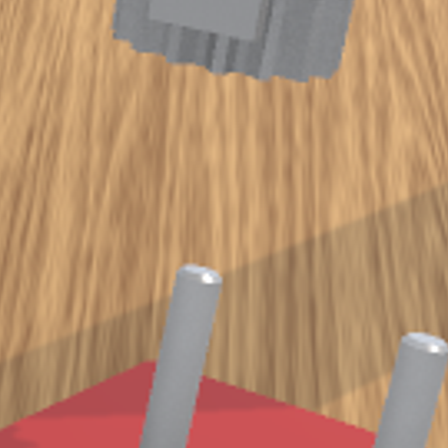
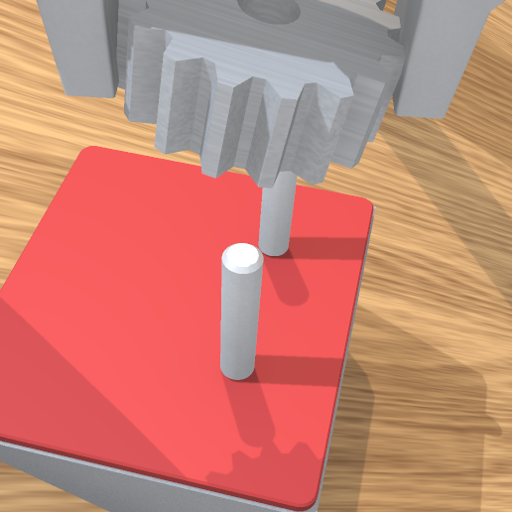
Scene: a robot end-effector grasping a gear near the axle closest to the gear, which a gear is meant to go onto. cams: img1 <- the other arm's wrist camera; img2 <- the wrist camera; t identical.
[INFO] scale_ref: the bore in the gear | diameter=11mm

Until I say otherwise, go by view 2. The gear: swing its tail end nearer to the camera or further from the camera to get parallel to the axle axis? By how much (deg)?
0°
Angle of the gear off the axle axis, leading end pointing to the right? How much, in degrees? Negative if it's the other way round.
-8
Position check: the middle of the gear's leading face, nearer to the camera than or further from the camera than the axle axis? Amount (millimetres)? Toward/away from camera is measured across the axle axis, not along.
5.2 mm nearer
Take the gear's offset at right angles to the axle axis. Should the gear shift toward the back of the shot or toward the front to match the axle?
Toward the back
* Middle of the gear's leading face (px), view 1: (224, 49)
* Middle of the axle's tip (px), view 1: (200, 270)
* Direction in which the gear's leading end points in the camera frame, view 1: [-0.16, 0.92, 0.35]
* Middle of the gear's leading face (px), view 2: (249, 95)
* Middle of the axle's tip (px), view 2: (242, 254)
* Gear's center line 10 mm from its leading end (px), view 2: (259, 47)
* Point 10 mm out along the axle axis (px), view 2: (244, 226)
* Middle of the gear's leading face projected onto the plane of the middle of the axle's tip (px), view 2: (241, 270)
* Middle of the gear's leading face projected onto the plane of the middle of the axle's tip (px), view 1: (178, 264)
